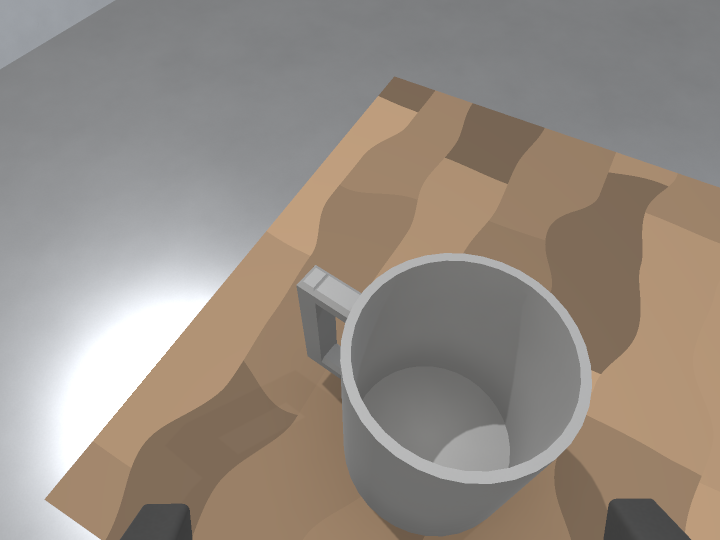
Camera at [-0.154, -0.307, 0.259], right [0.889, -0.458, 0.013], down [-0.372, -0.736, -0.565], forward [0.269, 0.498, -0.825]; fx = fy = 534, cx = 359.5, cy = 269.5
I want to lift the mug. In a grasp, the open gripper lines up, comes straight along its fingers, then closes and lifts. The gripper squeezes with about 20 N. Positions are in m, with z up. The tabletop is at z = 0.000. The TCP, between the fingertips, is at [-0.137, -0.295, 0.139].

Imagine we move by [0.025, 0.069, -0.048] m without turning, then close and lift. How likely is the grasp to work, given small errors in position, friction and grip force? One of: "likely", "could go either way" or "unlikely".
likely

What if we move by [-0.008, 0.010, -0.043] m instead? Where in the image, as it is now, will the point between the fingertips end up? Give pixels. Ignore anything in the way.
[346, 532]

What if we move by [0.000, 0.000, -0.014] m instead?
[395, 535]

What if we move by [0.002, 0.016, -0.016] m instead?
[370, 469]
